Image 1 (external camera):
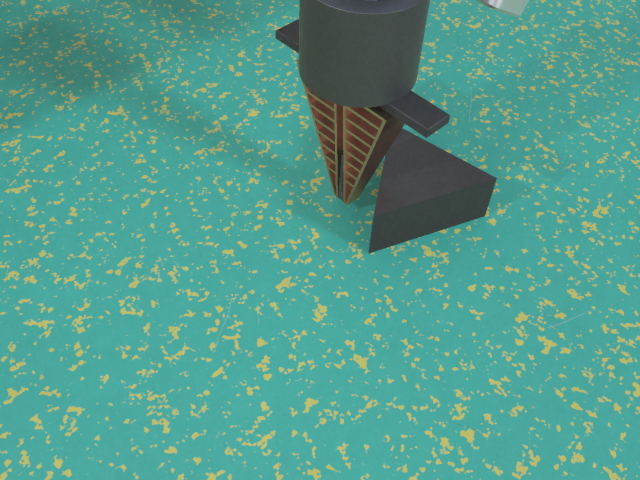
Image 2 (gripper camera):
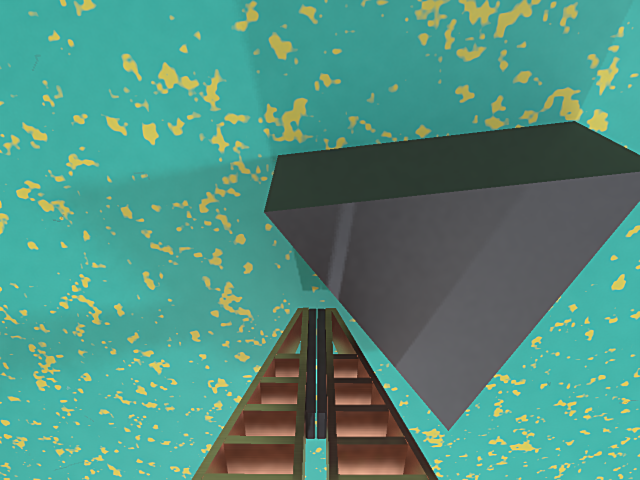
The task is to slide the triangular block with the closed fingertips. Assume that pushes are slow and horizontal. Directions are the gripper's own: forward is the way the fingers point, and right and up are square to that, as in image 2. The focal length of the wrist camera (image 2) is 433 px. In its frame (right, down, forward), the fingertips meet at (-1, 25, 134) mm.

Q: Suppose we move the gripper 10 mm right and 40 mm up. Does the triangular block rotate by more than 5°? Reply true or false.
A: true

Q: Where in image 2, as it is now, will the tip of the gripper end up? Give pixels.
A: (355, 205)

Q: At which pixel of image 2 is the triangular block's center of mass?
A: (437, 251)
